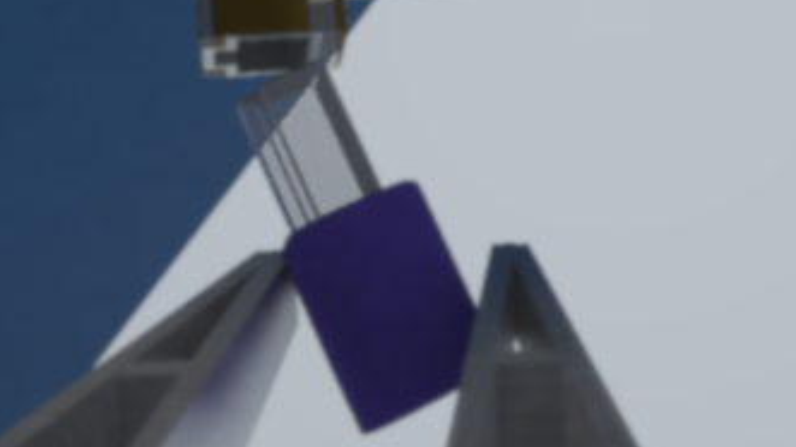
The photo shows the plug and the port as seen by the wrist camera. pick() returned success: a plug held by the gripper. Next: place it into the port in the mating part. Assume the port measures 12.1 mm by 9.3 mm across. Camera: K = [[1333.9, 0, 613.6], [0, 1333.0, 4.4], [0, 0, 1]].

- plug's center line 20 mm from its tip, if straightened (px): [300, 277]
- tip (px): [287, 84]
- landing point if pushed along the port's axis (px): [286, 64]
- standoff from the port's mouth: 2.2 mm

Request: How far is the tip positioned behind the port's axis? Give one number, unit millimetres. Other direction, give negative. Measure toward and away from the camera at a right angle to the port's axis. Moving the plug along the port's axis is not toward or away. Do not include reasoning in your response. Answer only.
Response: 4.0

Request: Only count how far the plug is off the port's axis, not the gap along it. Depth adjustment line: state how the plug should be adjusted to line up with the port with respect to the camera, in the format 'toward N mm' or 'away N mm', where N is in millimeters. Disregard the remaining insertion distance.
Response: toward 4.0 mm
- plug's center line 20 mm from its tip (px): [366, 258]

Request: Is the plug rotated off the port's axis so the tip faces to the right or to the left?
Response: left

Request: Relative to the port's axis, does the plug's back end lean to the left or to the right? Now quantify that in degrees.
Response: 20° right
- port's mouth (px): [272, 55]
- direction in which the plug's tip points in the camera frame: [-0.44, -0.88, 0.16]

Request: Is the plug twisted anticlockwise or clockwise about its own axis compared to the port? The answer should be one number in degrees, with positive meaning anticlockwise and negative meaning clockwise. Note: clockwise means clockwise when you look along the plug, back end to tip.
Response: -2

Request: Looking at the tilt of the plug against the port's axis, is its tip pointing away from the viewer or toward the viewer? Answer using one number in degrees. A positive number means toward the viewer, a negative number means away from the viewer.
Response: 2

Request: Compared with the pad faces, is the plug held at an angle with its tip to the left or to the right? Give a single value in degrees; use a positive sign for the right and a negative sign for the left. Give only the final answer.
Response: -25
